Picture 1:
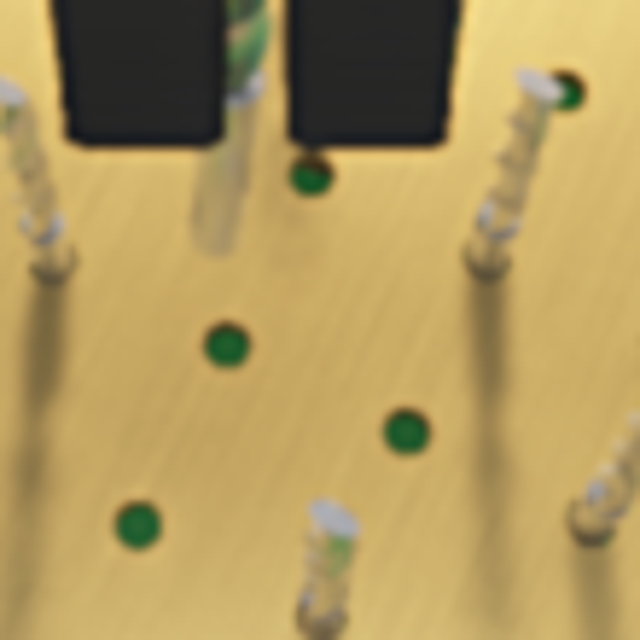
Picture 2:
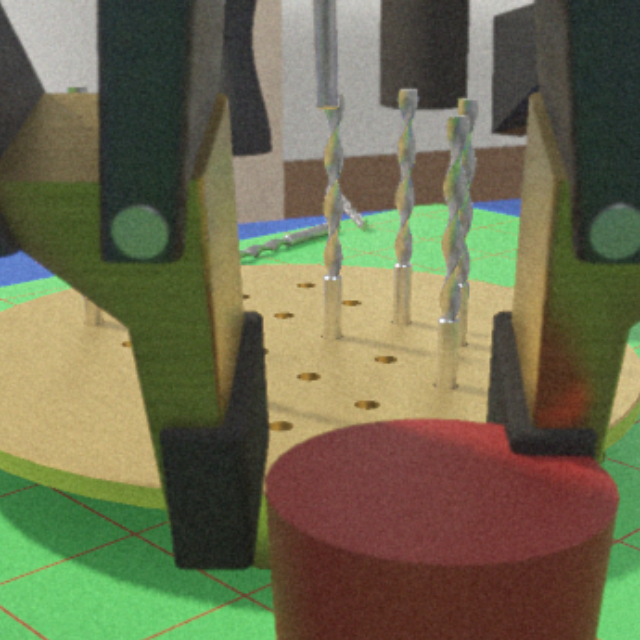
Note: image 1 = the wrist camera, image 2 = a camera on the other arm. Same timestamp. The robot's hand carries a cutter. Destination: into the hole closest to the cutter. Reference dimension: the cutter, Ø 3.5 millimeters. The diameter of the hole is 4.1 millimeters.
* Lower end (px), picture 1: [215, 235]
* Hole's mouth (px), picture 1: [227, 345]
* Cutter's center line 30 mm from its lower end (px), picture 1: [239, 39]
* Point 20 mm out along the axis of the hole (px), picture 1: [223, 279]
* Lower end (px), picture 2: [327, 109]
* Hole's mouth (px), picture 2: [309, 376]
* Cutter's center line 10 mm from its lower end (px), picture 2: [325, 38]
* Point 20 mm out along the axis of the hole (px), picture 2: [309, 256]
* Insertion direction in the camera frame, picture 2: [-0.01, 0.92, 0.38]
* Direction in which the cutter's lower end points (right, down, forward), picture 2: [0.03, 0.95, 0.30]
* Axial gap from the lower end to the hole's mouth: 42.7 mm
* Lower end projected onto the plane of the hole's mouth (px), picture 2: [326, 380]
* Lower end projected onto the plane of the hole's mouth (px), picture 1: [225, 385]

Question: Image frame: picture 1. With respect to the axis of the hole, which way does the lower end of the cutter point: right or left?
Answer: Left

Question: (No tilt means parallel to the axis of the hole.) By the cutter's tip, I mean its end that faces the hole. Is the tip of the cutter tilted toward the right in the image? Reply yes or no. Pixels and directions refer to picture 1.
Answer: no

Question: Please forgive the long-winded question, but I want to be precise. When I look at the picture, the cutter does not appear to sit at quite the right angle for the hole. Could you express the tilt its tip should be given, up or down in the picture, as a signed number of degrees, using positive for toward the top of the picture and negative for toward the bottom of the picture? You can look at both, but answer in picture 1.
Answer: +4°

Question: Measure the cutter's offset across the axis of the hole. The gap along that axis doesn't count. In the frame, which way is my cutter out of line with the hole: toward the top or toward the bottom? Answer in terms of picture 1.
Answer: bottom

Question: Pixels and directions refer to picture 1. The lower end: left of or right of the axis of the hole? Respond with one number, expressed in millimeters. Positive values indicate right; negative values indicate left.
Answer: -0.2

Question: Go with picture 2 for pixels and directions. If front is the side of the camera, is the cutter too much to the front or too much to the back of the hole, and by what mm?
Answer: Too much to the front, 1.7 mm.

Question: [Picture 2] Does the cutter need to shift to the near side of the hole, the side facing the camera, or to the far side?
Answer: far
